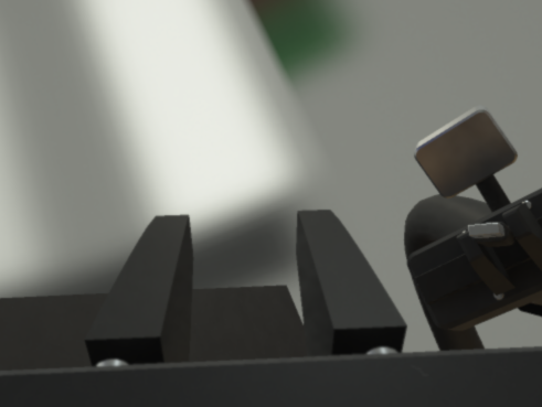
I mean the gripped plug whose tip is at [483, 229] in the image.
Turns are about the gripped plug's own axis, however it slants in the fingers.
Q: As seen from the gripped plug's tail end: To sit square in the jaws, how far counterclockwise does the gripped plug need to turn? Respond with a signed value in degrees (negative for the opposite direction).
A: -21.9

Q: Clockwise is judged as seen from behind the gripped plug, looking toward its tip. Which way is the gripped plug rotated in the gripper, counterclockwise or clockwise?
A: Counterclockwise
